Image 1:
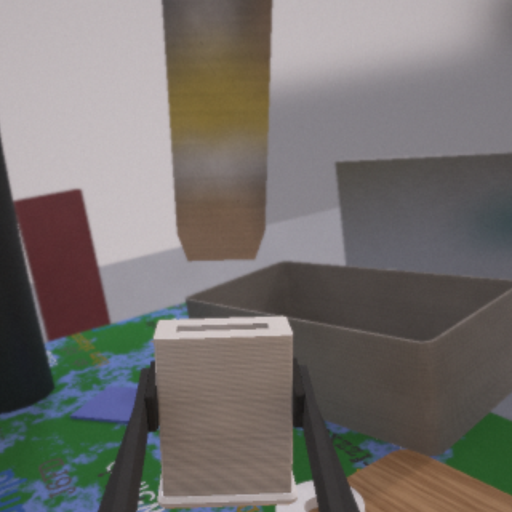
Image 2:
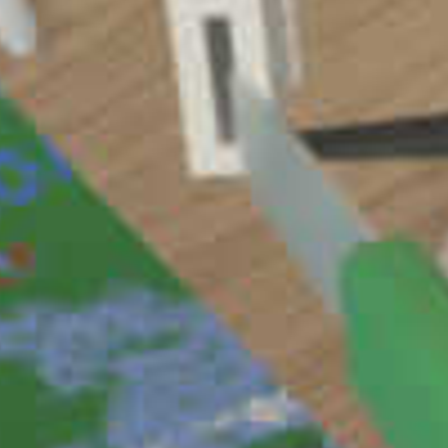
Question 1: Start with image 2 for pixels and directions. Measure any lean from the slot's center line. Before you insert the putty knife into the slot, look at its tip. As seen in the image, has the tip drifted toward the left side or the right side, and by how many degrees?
The left side, 18 degrees
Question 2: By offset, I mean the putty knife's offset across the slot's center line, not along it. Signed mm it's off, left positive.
-3.8 mm
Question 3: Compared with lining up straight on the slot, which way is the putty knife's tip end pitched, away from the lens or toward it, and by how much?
Away from the lens, 7°
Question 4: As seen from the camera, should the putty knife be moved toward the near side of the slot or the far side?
far
